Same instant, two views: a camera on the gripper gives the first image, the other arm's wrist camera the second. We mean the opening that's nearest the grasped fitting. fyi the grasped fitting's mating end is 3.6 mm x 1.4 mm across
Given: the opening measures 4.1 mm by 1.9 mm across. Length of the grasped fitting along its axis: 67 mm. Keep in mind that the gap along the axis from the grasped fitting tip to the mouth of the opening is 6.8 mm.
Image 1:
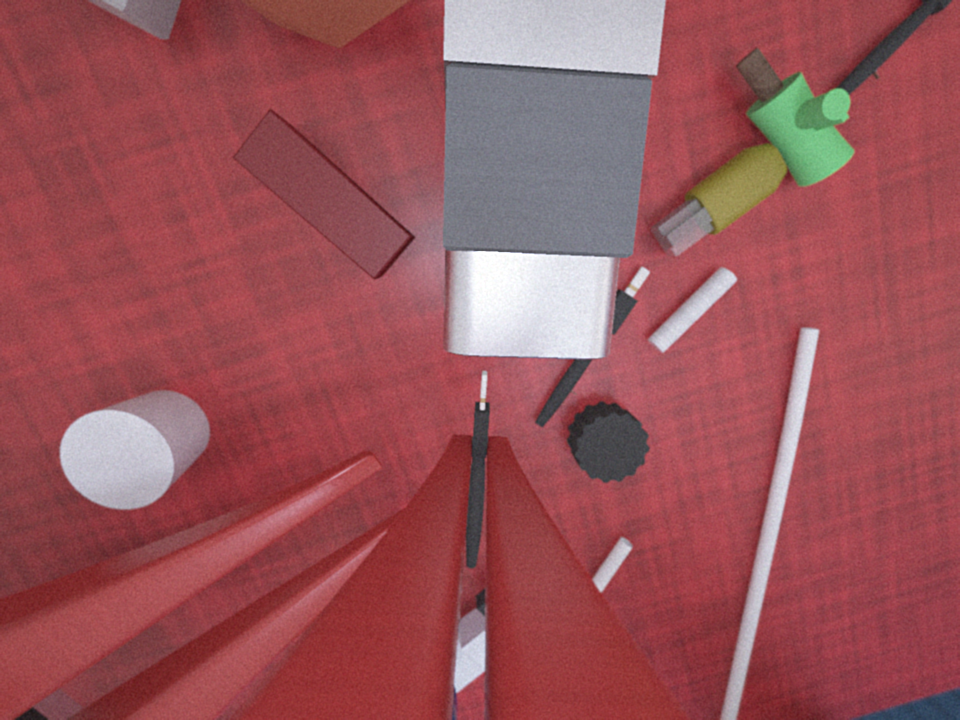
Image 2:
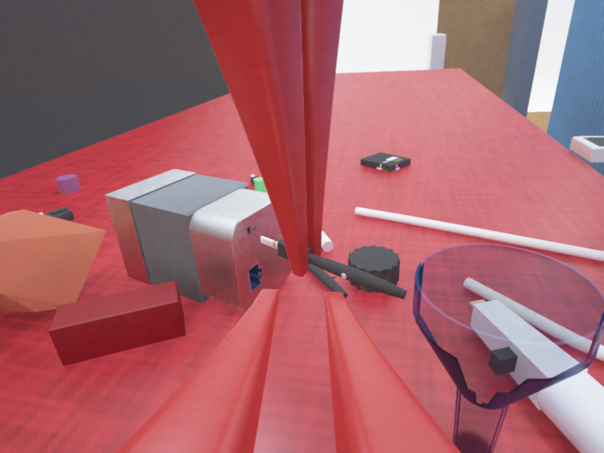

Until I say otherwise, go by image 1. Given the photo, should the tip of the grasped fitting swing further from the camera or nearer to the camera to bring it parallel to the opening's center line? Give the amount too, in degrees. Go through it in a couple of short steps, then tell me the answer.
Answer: Tip at (484,373)
50 mm back along its center line: (474,522)
If it were straight, that would be at (477,533)
The difference has a component of 10.5 px further from the camera
At about 1.89 px/mm, that's 10.5 / 1.89 = 5.6 mm
Its back end leans asin(5.6 / 50) = 6° that way, so its tip points nearer to the camera
Answer: 6° further
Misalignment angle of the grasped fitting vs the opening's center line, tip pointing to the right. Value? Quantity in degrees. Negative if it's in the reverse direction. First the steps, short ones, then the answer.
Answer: Tip at (484,373)
50 mm back along its center line: (474,522)
If it were straight, that would be at (477,533)
The difference has a component of 4.0 px to the left
At about 3.26 px/mm, that's 4.0 / 3.26 = 1.2 mm
Its back end leans asin(1.2 / 50) = 1° that way, so its tip points to the right
Answer: 1
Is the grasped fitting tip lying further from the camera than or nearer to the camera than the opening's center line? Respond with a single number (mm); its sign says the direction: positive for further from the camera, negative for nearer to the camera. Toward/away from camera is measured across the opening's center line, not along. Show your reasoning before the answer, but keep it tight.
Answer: Image 1: tip at (484,373), opening at (486,351)
Image 2: tip at (261,239), opening at (248,231)
Let g be the gap along the axis, d the offset away from image 1's camera, and s the offset to the right in image 1
s ≈ -0.1 mm
In image 1 it looks 6.1 mm out along the axis: 0.98 g - 0.21 d = 6.1
In image 2 it looks 2.2 mm across the axis (down is positive): 0.79 d - 0.61 s = 2.2
Solving: g = 6.8 mm, d = 2.7 mm
Answer: 2.7
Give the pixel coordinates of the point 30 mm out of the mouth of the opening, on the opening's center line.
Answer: (481,455)
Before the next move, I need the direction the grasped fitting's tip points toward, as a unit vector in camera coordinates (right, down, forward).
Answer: [0.06, -0.94, -0.34]
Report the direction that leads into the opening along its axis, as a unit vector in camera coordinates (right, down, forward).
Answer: [0.04, -0.97, -0.23]
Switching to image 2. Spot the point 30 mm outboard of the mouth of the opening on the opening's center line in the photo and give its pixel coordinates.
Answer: (305,245)
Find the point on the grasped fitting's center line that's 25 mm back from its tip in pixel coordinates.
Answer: (309,257)
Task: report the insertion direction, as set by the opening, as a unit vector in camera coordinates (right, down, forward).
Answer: [-0.85, -0.19, 0.49]
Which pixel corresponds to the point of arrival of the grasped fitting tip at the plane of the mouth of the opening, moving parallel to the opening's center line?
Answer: (249,236)
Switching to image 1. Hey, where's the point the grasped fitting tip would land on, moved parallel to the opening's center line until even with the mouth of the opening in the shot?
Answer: (485,349)
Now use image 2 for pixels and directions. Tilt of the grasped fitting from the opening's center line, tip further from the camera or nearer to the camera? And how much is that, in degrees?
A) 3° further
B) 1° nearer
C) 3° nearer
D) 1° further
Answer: C
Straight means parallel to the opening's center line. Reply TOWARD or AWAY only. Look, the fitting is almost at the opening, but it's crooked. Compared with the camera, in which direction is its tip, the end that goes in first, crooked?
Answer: TOWARD
